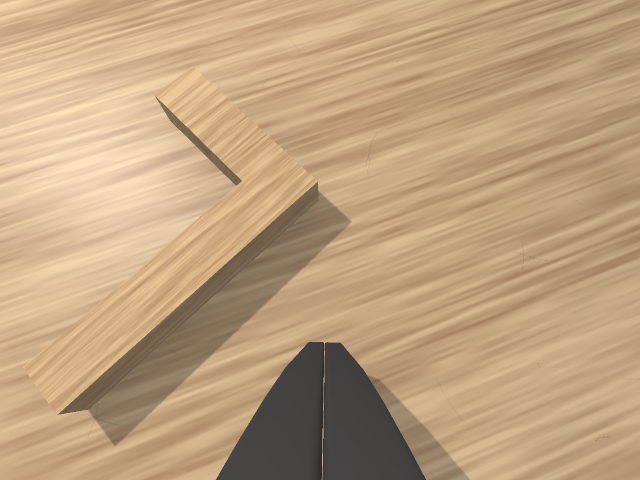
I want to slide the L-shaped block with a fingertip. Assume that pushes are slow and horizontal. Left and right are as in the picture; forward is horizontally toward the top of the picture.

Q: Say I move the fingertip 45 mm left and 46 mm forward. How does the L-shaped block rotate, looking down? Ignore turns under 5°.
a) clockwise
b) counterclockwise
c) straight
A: c

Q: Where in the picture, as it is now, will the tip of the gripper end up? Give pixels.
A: (202, 229)

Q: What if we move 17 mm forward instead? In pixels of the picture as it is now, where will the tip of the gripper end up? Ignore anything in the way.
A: (324, 307)

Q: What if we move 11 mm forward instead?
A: (324, 324)
